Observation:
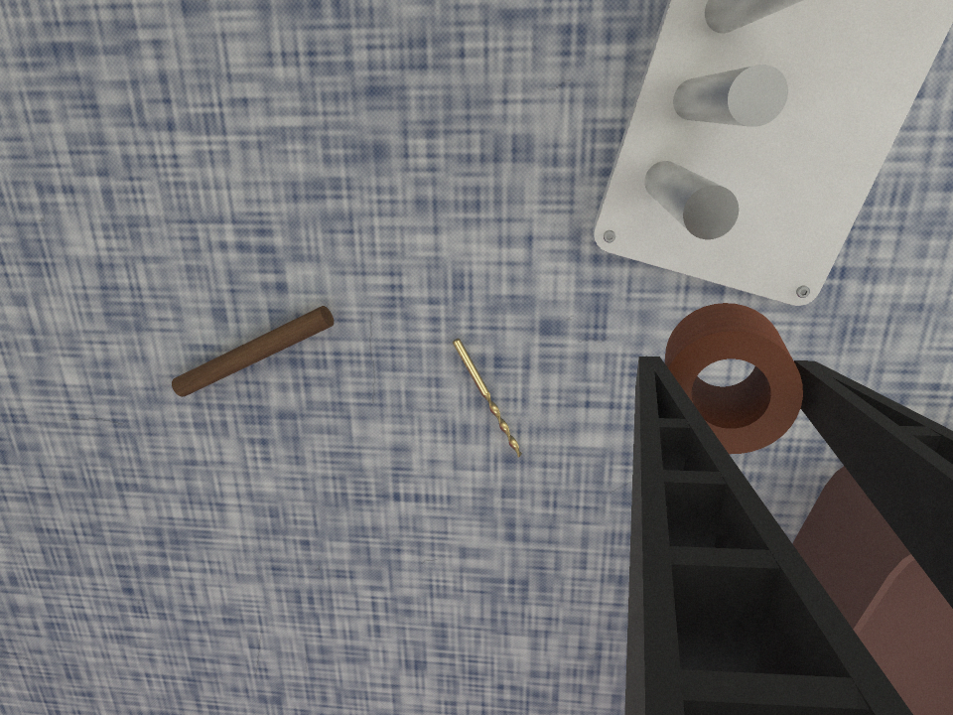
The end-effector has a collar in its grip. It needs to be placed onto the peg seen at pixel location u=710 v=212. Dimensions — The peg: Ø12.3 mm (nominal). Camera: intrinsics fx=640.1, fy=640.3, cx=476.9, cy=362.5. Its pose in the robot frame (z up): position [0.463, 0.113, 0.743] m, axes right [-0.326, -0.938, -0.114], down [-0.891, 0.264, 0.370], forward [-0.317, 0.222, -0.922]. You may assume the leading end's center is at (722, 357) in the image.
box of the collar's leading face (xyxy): [665, 302, 783, 408]
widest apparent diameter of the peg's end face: 58 px
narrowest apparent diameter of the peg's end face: 52 px
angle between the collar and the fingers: 15°
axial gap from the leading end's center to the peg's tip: 28 mm
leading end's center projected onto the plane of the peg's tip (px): (695, 315)
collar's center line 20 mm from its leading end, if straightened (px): (750, 398)
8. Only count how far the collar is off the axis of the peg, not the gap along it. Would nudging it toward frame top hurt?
No
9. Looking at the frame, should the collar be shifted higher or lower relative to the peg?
Higher
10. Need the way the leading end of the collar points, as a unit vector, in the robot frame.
[-0.11, -0.15, -0.98]
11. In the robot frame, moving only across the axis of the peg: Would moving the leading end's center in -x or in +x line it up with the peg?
+x
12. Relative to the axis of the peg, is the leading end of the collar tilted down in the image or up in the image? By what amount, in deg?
down, 3°
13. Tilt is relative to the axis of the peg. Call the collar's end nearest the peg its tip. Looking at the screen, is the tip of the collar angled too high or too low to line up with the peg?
Too low
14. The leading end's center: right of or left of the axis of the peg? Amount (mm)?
0 mm
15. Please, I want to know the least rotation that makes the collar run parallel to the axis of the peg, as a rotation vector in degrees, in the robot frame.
[9, -6, 0]
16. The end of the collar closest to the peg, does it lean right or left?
It leans right.
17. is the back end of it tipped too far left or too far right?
left
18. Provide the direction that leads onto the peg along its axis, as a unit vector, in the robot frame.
[0.00, 0.00, -1.00]
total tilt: 11°
